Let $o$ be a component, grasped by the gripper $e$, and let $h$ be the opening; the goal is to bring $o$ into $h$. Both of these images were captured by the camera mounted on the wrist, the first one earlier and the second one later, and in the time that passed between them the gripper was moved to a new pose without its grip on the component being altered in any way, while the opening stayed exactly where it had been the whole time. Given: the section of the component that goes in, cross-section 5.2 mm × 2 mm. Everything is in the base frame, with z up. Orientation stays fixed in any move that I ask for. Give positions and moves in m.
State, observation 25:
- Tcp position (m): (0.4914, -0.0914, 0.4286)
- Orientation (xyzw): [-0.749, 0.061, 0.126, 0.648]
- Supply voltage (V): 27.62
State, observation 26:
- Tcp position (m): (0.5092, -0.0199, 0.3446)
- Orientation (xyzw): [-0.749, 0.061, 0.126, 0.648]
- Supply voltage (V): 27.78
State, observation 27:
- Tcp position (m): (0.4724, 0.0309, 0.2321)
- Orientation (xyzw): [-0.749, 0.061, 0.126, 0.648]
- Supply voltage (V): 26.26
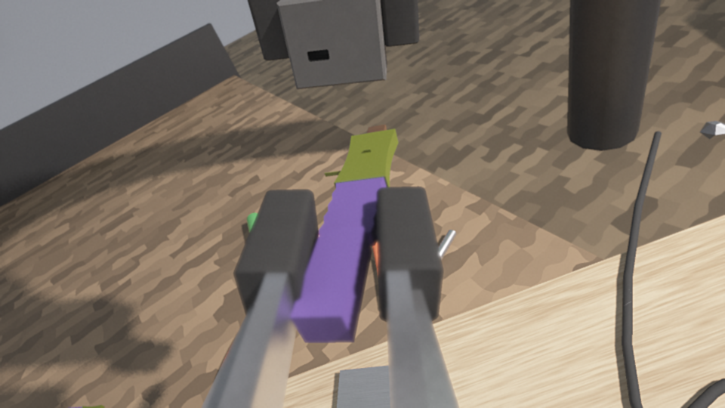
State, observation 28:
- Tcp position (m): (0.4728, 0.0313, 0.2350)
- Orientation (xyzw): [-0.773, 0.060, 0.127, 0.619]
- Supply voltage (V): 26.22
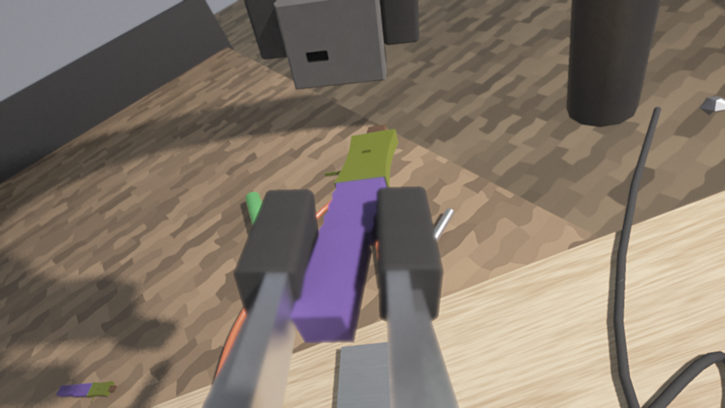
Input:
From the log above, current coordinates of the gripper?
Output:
(0.4728, 0.0313, 0.2350)
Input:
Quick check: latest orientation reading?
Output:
[-0.773, 0.060, 0.127, 0.619]
